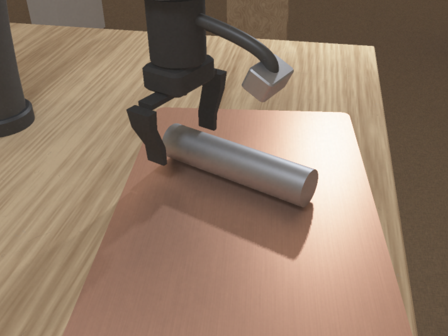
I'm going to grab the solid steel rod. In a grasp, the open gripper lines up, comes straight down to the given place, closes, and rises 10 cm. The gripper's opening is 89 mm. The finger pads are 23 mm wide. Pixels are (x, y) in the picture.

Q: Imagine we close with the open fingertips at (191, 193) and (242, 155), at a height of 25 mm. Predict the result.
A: A finger hits the solid steel rod on the way in.
